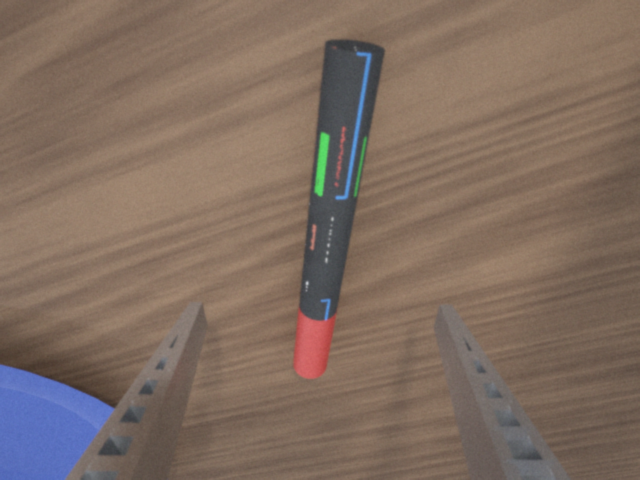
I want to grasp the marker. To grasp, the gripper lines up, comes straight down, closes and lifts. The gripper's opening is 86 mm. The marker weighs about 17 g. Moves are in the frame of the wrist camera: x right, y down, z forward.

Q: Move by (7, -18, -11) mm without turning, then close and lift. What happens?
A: The fingers miss it, and close on air.

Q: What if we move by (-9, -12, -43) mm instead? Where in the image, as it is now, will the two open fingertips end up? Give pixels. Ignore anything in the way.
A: (122, 298) and (452, 301)

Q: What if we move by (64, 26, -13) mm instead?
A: (381, 398) and (635, 400)
